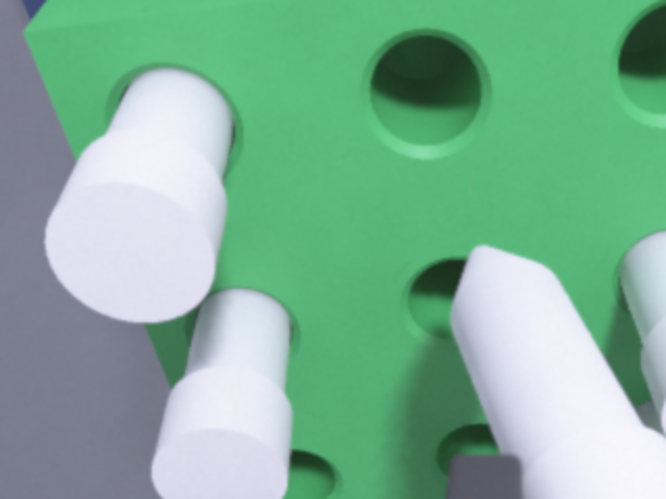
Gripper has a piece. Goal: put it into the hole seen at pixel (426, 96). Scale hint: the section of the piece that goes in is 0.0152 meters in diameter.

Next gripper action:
Swing the piece's tail end 9° to the left, pivoting on its tip. Move the piece 4.1 mm to the left and 16.8 mm toward the viewer. Then push it straight in.
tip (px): (481, 257)
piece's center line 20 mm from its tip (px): (521, 338)
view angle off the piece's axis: 34°

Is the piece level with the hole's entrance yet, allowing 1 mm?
no
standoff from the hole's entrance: 17.5 mm
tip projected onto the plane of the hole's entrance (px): (471, 198)
